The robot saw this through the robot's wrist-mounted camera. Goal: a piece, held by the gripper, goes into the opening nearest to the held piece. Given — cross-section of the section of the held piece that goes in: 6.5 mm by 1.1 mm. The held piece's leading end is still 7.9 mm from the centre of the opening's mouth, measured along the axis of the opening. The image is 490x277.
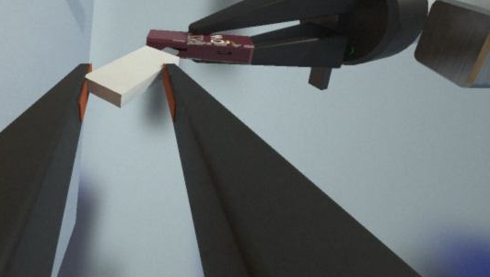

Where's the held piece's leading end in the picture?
[173, 49]

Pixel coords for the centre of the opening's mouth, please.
[179, 49]

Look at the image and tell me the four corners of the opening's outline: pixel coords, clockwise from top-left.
[172, 47], [187, 48], [186, 51], [172, 50]

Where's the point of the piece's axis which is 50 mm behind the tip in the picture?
[101, 91]

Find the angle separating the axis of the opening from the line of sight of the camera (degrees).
21°

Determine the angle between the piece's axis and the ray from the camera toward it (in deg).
33°

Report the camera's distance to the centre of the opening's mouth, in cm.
14.2 cm

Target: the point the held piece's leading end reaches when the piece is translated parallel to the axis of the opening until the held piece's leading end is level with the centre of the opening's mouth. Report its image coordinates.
[174, 44]

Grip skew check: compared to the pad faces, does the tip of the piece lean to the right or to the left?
Right

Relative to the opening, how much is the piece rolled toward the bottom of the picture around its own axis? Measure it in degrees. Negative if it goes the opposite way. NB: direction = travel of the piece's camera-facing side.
5

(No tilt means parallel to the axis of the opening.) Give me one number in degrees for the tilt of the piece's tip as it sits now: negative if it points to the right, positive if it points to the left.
-24°

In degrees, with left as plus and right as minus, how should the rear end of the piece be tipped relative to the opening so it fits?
-24°

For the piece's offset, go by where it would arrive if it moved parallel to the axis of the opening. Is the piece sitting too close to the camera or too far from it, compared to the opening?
Too close

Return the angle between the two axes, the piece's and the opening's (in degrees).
24°
